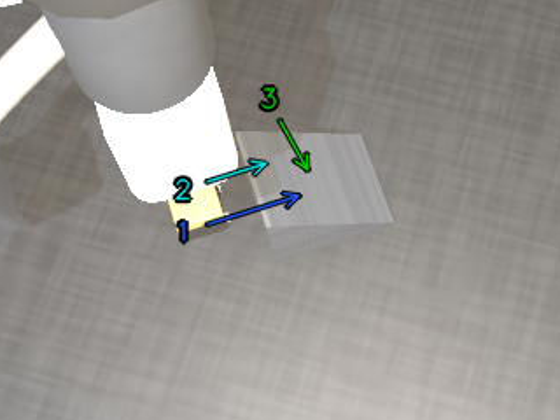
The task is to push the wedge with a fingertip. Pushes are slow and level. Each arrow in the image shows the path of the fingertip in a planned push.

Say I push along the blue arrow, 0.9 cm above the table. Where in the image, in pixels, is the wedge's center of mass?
(299, 191)

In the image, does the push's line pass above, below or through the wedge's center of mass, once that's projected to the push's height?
Through it

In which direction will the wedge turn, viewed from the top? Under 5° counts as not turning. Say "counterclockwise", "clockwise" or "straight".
straight
